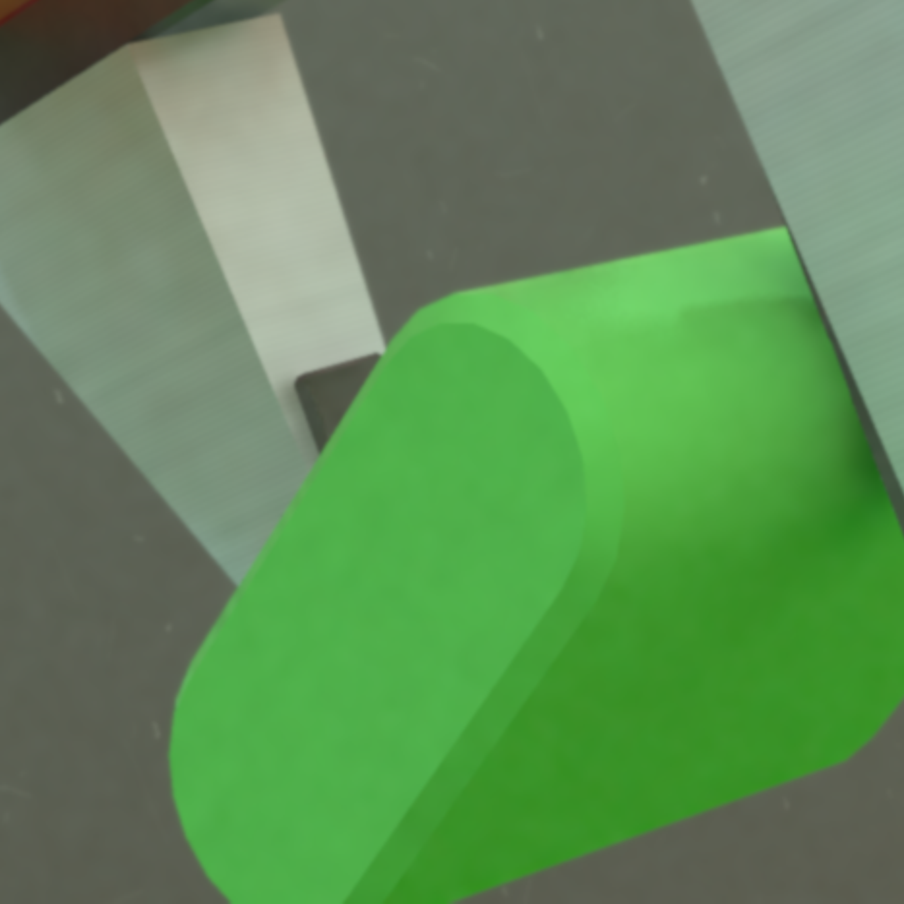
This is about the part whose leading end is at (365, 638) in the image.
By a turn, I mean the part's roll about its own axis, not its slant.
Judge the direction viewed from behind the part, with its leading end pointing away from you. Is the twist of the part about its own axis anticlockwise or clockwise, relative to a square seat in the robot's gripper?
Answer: clockwise
